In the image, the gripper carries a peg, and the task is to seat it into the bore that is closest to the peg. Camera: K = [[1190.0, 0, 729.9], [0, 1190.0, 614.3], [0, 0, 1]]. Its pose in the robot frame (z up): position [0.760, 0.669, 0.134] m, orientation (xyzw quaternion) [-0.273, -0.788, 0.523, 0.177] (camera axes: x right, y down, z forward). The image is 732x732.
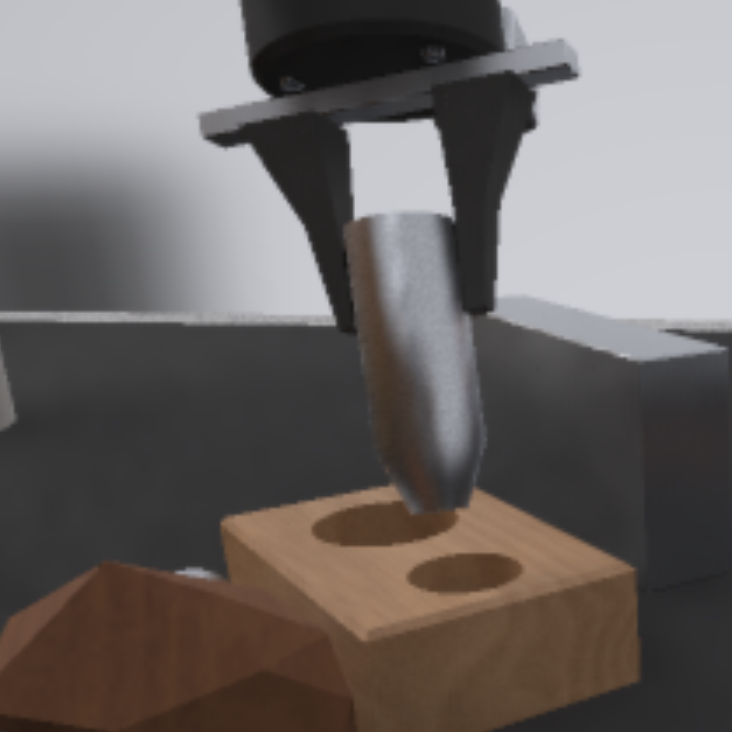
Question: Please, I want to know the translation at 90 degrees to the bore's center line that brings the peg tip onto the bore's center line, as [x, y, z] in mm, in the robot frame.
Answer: [-4.7, 0.5, 0.0]

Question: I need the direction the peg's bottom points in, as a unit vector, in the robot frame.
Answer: [0.11, 0.32, -0.94]

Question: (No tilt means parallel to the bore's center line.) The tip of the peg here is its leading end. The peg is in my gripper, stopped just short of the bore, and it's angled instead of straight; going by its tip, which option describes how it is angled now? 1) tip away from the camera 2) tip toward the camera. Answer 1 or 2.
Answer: 2

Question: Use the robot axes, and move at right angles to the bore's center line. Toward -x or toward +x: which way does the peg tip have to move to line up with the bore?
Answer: -x

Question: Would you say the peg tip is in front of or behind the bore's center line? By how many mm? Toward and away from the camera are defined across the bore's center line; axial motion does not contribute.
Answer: Hard to tell from this view: probably between 5.0 mm in front and 6.0 mm behind. I'd look again from closer, or from another side.
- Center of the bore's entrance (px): [465, 572]
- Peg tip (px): [439, 511]
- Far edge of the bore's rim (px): [463, 553]
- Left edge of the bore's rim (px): [407, 577]
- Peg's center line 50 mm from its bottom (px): [410, 294]
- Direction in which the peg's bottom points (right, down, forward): [0.12, 0.99, 0.08]
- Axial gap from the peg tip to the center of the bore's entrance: 16.1 mm
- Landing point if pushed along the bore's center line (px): [446, 576]
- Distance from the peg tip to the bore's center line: 4.8 mm
